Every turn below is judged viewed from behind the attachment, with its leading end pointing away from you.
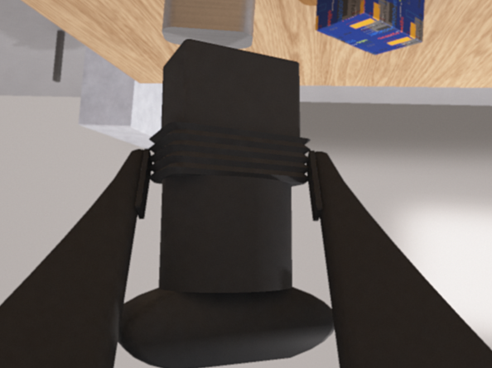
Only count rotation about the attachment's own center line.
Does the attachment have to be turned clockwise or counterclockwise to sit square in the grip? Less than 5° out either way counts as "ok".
Counterclockwise
